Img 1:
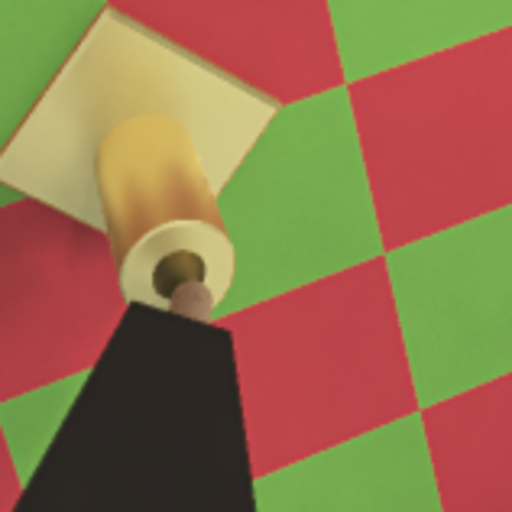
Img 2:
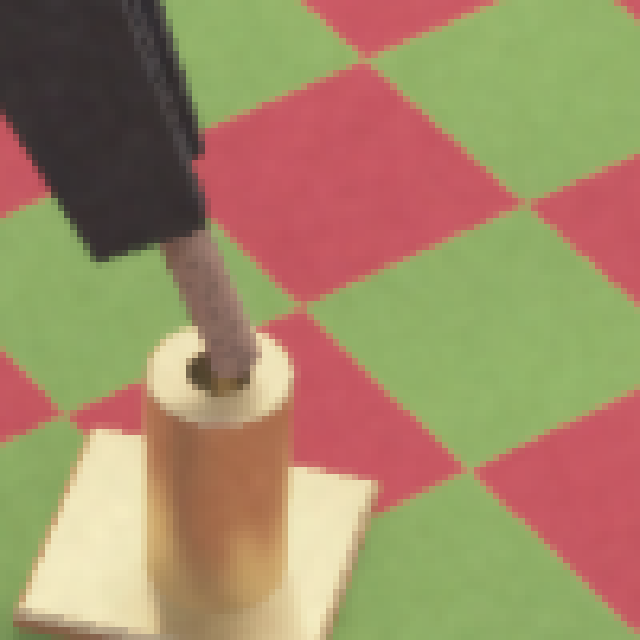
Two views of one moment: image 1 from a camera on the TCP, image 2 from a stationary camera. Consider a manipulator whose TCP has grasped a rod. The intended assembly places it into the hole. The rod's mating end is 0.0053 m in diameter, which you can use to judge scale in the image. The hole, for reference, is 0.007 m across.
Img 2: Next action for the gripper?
Tilt the rod's back end 19.9° right and 4.9° toward the camera, pivoting on its tip. Move the rod 2 mm left and 1 mm away from the camera. Then slide it straight in.
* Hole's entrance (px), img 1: (178,275)
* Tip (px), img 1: (192,300)
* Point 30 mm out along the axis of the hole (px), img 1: (230,448)
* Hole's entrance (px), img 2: (219,371)
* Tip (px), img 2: (238,362)
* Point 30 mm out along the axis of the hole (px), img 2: (223,140)
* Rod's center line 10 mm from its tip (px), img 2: (205,286)
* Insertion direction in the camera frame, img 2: [0.00, 0.67, 0.75]
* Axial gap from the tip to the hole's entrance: 3 mm
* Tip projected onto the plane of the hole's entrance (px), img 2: (238,381)
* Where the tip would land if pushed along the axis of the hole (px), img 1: (188,287)
